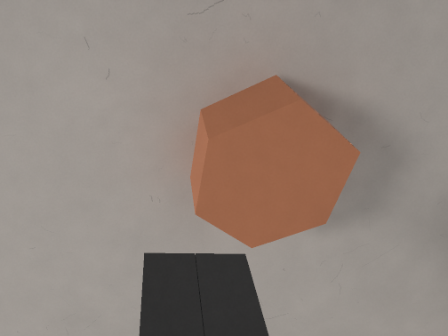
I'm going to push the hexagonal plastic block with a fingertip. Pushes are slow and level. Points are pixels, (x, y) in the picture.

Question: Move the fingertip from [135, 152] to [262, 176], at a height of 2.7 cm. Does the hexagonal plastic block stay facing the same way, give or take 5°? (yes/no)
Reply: yes
